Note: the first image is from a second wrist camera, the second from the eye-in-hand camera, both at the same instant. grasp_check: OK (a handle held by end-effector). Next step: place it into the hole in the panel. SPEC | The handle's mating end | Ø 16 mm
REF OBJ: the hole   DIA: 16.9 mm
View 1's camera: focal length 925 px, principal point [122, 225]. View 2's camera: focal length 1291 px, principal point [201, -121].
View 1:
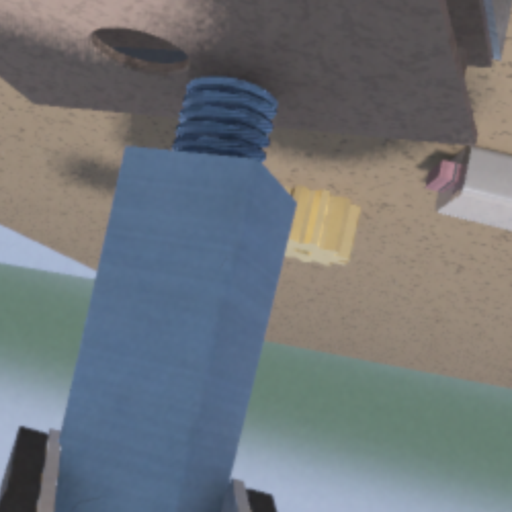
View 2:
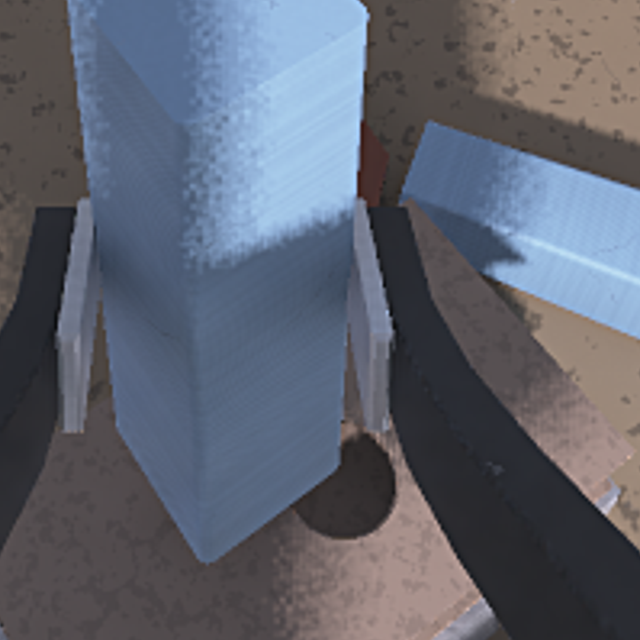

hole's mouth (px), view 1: [138, 52]
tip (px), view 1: [232, 94]
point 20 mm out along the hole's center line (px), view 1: [107, 164]
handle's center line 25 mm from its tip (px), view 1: [198, 238]
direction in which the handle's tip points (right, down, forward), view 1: [0.24, -0.95, 0.18]
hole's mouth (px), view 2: [339, 475]
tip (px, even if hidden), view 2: [227, 480]
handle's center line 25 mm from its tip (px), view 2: [225, 411]
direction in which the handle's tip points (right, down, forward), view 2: [0.03, 0.70, 0.72]
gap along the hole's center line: 2.8 mm
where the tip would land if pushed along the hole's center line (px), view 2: [227, 487]
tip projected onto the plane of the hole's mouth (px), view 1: [236, 78]
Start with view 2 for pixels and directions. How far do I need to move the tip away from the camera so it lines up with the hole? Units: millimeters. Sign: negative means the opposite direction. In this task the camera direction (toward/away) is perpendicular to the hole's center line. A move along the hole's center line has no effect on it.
4.2
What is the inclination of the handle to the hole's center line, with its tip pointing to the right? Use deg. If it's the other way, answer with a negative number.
1
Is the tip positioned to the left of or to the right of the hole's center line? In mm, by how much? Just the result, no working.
left, 16.3 mm
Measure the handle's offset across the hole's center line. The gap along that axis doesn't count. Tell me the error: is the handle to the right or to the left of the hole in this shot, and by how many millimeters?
To the left, 16.3 millimeters
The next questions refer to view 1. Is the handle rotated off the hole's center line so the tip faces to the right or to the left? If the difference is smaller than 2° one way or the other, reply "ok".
ok
